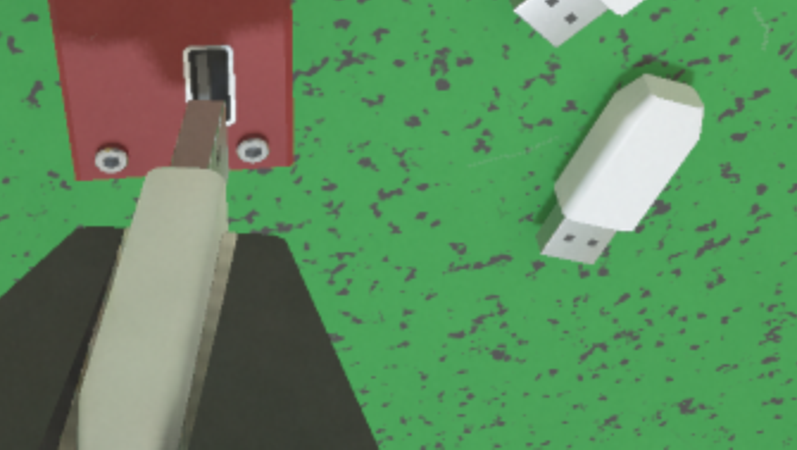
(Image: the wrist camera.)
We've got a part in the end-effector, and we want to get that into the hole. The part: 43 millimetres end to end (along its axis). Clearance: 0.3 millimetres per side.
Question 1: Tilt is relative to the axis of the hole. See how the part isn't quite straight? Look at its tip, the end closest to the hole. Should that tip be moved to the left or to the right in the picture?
Left
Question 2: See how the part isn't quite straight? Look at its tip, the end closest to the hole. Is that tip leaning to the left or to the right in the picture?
Right
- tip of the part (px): (209, 136)
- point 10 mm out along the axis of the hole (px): (207, 144)
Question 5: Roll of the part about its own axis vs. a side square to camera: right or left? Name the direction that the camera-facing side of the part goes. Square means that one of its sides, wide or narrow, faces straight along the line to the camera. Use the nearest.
left
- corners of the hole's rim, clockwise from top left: (187, 50), (227, 47), (231, 121), (193, 123)
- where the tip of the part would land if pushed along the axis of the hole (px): (211, 85)
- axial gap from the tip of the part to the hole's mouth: 9 mm
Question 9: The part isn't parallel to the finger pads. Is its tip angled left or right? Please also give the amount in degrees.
0 degrees
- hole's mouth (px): (210, 86)
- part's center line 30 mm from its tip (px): (152, 369)
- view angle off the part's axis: 46 degrees
